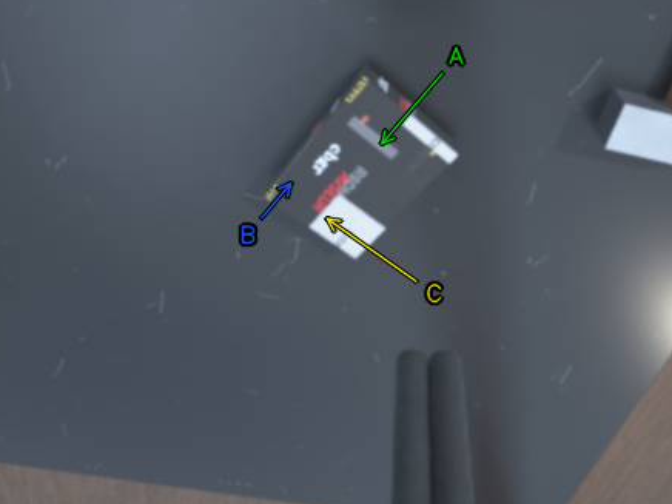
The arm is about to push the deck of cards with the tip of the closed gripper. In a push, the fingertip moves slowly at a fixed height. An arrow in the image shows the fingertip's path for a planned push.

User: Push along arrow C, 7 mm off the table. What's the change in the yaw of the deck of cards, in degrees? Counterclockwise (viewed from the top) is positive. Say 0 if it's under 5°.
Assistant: -27
